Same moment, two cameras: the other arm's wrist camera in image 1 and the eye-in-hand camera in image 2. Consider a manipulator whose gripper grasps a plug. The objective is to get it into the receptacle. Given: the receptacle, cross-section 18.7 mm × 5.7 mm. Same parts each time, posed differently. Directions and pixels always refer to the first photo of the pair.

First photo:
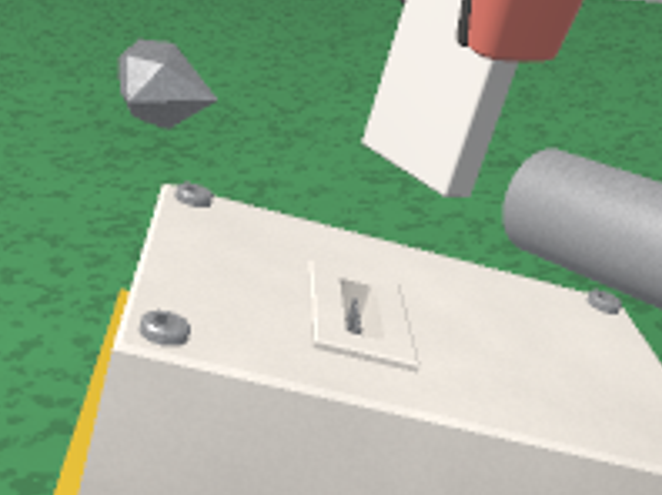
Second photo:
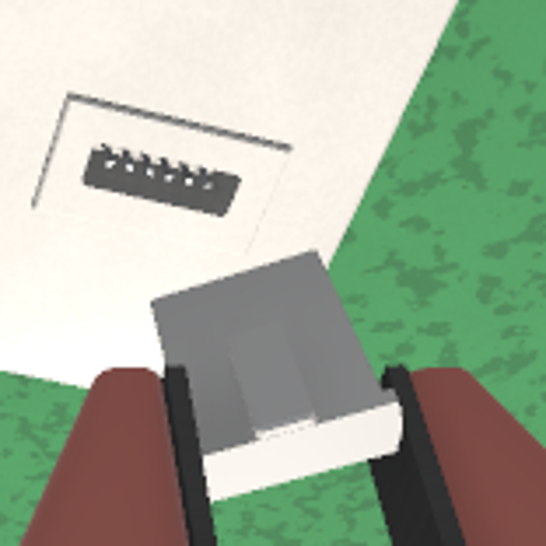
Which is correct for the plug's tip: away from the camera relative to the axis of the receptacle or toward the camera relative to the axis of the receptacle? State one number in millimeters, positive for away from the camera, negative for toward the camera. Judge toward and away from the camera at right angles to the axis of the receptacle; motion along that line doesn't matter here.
-5

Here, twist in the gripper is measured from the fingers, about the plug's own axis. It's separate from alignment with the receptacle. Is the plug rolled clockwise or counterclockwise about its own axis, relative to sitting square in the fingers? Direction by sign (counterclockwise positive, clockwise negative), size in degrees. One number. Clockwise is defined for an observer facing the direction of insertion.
20
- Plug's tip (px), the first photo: [413, 170]

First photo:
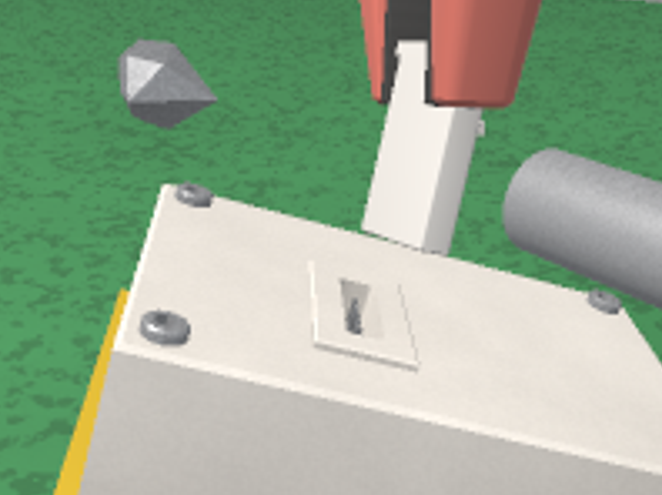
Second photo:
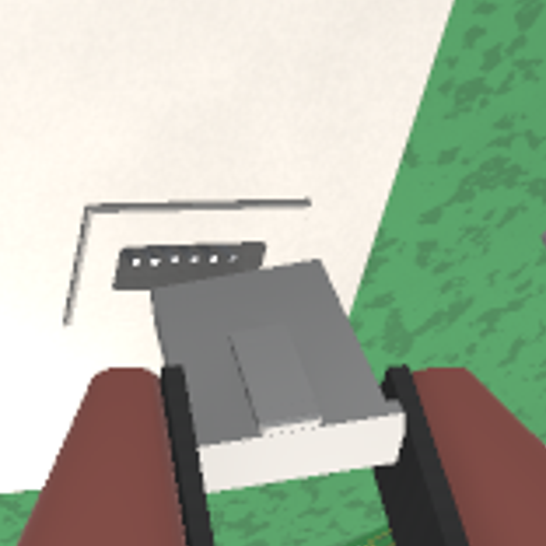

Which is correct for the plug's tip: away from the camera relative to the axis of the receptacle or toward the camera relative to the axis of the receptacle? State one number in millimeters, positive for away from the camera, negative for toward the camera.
1

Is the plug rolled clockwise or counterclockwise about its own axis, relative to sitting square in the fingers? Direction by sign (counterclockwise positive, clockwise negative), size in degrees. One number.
12
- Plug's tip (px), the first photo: [402, 243]

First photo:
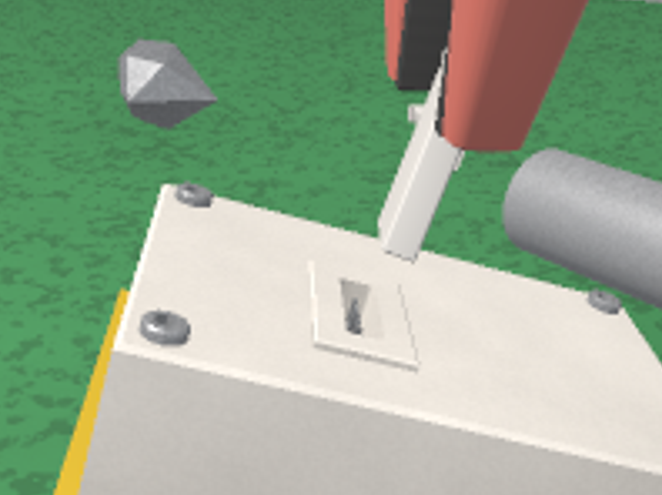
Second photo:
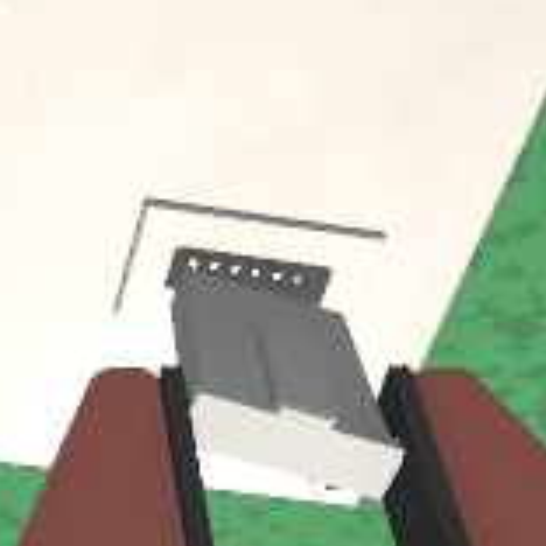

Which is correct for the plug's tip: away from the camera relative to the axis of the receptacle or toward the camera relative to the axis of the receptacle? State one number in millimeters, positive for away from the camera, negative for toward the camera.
2

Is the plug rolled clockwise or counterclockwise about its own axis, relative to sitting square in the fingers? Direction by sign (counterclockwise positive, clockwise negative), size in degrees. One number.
-15
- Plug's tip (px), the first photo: [394, 241]
